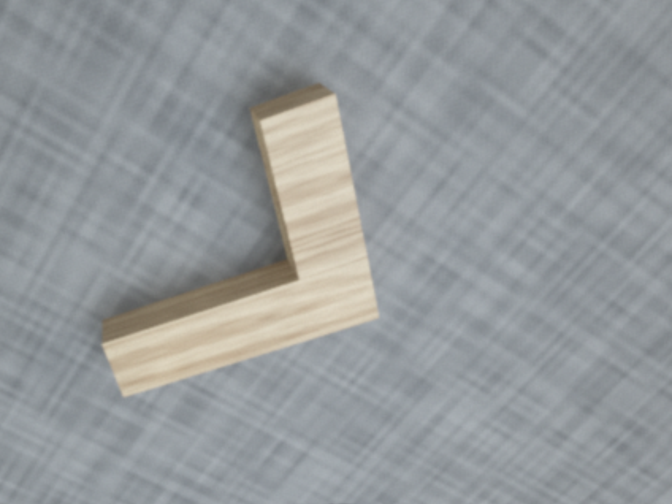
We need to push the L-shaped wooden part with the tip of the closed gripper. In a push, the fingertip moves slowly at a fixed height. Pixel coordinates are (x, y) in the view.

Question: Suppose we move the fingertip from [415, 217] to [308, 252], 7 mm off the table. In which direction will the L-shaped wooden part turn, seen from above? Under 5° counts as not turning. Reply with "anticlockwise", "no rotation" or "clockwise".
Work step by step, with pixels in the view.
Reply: In the view, it goes mostly left.
The center of mass is at [261, 272]. Projected to the push's height, it's at [259, 268].
The push's line passes through the center of mass.
Pushing left, through the center of mass, slides it with almost no turn.
Answer: no rotation
